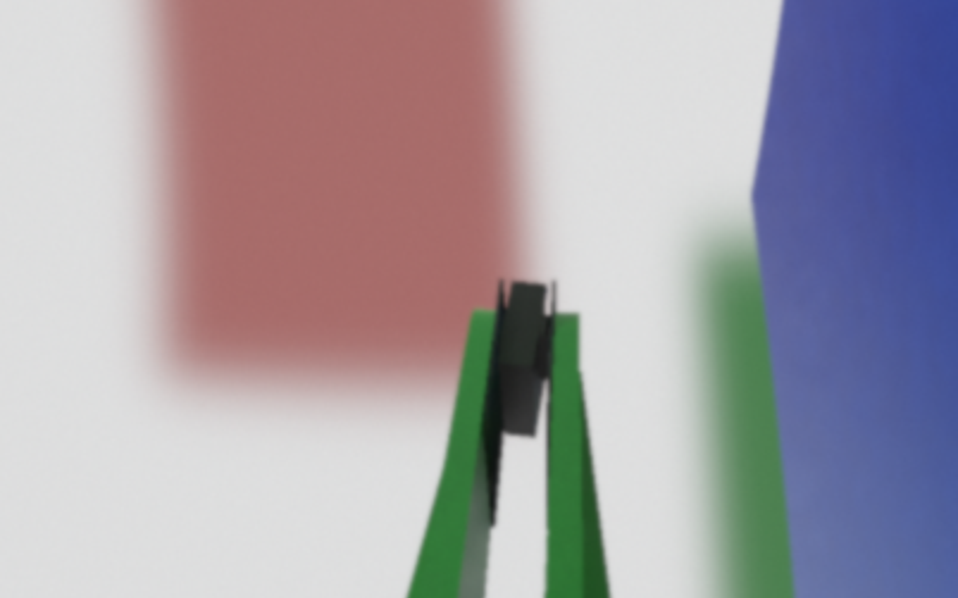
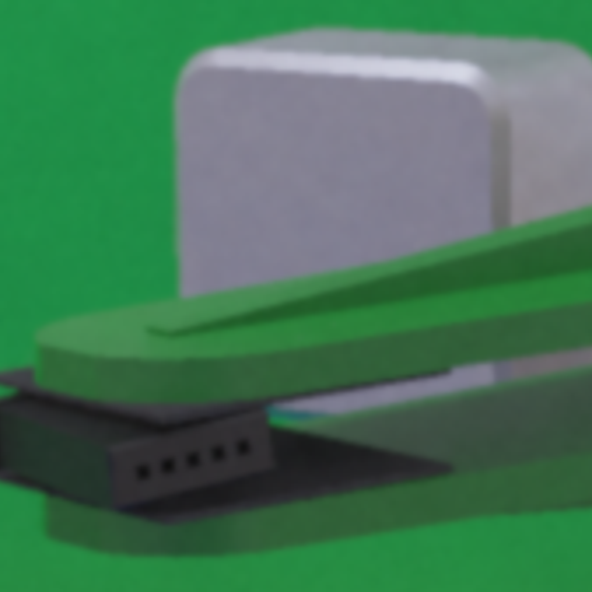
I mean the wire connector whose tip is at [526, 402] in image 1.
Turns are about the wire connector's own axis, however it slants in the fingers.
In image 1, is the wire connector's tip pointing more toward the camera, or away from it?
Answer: away
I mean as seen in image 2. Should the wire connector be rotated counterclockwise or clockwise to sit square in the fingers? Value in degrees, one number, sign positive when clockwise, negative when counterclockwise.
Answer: 5
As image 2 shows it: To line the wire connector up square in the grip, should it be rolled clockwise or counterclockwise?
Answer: clockwise
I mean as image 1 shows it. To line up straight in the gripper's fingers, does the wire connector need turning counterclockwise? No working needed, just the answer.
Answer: yes
